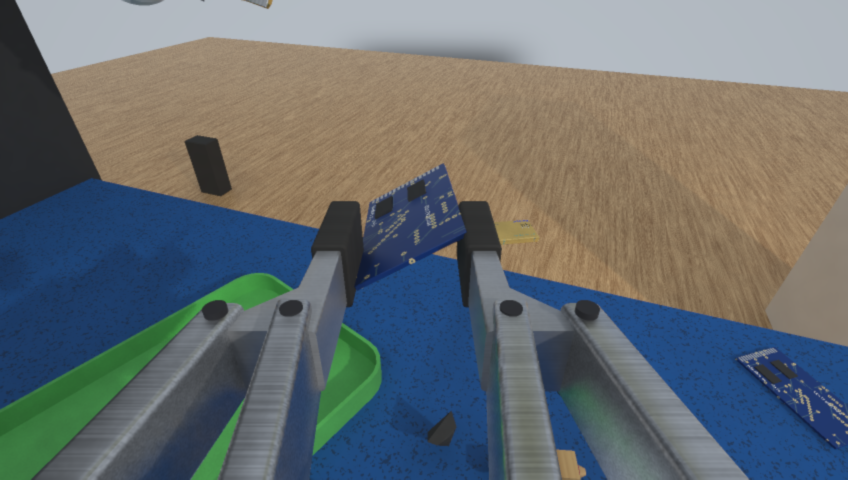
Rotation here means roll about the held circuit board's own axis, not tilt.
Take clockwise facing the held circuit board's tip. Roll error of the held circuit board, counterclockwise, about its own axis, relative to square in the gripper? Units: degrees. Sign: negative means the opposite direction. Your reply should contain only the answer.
-28
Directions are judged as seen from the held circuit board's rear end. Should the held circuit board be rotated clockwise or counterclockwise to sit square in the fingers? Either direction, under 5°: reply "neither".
clockwise
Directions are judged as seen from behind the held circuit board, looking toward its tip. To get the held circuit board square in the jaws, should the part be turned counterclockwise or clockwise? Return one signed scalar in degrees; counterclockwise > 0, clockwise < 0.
-28
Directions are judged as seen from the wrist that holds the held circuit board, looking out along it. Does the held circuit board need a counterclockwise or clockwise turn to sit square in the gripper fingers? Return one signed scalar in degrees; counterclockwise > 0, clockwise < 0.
-28
